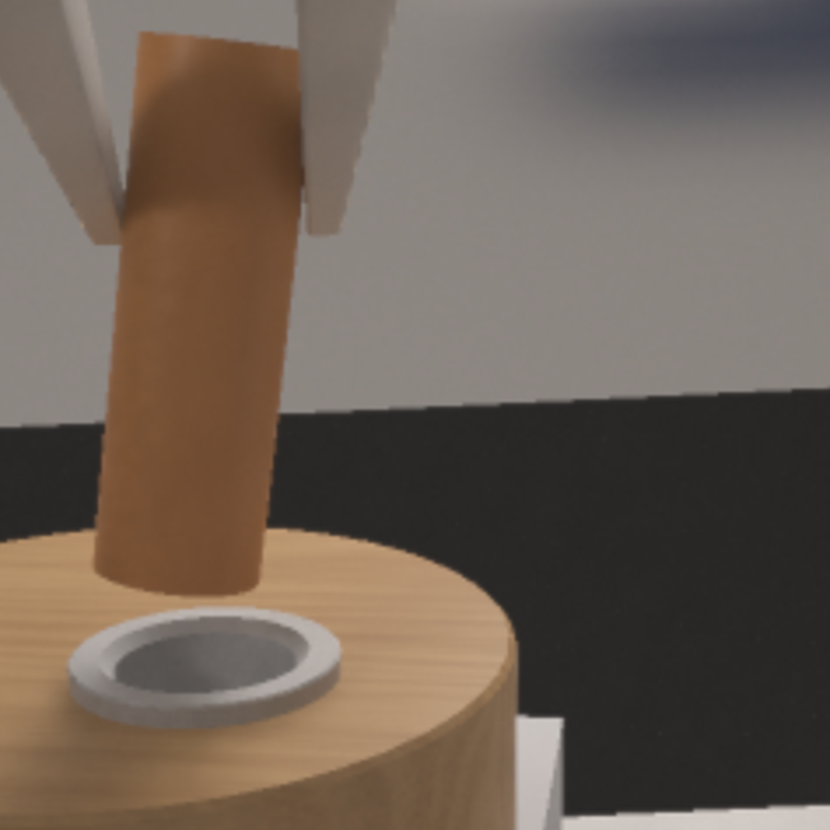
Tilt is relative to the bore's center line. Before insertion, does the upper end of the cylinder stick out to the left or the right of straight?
right
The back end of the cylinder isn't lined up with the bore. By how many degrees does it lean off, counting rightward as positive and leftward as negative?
+9°
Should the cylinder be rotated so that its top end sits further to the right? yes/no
no
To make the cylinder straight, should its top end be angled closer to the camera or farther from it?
It should be angled closer to the camera.
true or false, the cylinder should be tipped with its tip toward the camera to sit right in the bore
false
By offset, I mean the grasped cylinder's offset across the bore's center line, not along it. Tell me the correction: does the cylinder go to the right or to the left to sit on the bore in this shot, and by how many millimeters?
To the right, 3.3 millimeters
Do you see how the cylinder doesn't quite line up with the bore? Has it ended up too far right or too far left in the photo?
It's ended up too far left.
